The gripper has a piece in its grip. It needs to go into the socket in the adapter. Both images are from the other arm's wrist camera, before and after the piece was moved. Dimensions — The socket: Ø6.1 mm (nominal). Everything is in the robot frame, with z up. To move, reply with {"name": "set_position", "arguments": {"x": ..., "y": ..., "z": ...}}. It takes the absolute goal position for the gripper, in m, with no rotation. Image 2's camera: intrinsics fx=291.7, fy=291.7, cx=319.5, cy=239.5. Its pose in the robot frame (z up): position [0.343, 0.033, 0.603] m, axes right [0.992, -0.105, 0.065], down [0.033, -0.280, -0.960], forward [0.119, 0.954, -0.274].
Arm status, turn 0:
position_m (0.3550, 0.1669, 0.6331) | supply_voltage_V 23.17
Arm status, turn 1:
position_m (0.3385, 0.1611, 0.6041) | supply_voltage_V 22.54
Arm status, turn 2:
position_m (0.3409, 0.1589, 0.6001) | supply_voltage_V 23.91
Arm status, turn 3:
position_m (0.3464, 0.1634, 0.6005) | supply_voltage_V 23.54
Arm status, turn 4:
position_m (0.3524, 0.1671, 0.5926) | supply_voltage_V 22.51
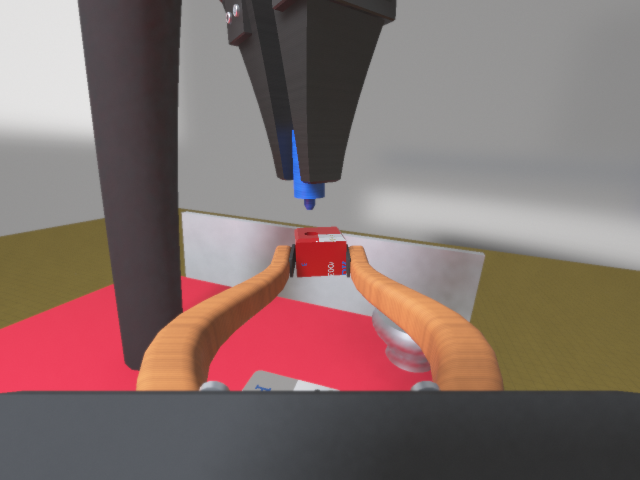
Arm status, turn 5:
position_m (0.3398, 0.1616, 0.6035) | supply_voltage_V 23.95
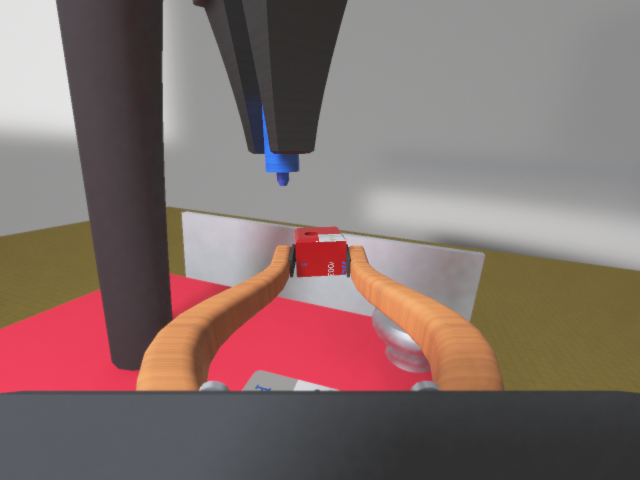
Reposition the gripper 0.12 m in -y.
{"name": "set_position", "arguments": {"x": 0.3398, "y": 0.0416, "z": 0.6035}}
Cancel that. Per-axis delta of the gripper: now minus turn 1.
(0.0013, 0.0005, -0.0006)
